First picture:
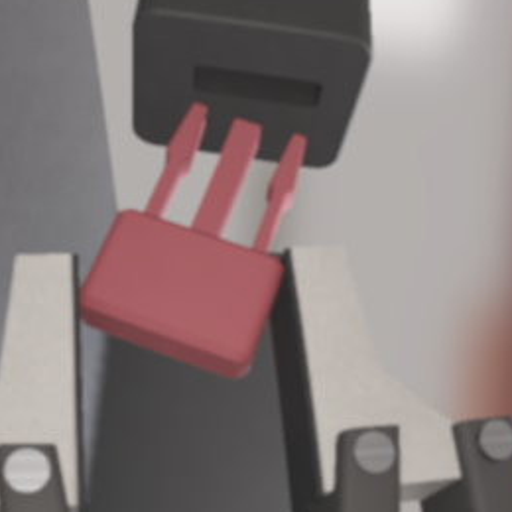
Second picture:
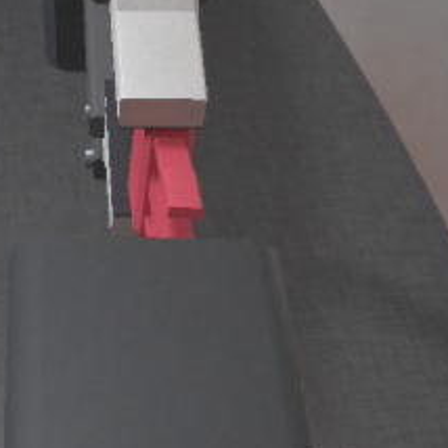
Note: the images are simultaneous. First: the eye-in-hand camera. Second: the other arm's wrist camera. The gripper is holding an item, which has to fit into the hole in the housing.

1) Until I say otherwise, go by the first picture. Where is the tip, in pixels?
(247, 130)
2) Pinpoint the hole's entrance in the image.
(256, 86)
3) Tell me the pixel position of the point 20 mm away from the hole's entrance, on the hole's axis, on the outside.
(245, 198)
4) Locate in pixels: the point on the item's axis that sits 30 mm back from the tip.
(170, 315)
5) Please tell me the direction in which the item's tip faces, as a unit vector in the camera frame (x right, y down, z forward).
[0.42, -0.81, 0.42]
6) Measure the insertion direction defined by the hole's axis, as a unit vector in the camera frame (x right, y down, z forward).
[0.20, -0.87, 0.46]
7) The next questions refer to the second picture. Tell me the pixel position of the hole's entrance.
(158, 316)
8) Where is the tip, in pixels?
(178, 256)
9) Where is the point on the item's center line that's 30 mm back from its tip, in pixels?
(157, 149)
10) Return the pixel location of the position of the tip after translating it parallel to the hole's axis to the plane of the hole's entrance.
(185, 321)
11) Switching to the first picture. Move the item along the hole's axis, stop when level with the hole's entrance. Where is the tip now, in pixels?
(253, 69)
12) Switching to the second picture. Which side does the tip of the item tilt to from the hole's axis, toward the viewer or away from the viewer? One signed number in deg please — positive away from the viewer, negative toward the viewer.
-13
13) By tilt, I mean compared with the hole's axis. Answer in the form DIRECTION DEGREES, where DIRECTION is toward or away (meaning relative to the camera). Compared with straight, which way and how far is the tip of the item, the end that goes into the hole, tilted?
toward 13
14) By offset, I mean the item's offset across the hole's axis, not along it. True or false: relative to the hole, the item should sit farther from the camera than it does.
False
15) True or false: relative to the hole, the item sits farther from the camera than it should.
True
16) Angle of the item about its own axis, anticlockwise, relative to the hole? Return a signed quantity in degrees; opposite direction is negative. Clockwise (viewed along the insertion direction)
2
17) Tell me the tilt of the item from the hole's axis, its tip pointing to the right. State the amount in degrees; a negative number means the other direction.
2
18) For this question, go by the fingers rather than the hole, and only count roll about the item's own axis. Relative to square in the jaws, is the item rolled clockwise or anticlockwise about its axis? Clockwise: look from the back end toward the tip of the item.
anticlockwise
